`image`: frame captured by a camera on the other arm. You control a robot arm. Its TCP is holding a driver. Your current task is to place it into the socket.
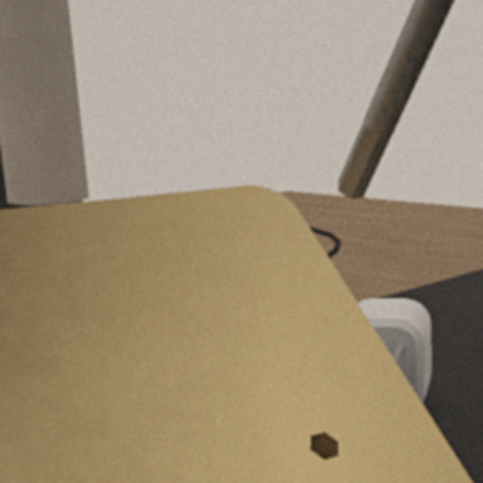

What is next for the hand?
Swing the driver's rear end 2° away from the viewer, pivoting on its tip. Shift the driver 0.012 m to the right and 0.011 m toward the viewer. Then guide it straight in.
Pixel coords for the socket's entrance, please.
(324, 445)
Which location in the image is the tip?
(350, 190)
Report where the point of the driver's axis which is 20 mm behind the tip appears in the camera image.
(412, 50)
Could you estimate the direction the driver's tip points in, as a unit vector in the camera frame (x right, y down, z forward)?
[-0.36, 0.58, 0.73]
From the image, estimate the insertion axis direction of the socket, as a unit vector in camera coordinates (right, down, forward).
[-0.40, 0.59, 0.70]
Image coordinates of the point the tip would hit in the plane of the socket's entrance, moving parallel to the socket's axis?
(271, 348)
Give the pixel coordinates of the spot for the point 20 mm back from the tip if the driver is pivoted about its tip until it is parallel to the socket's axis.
(419, 50)
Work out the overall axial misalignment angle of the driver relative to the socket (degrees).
3°
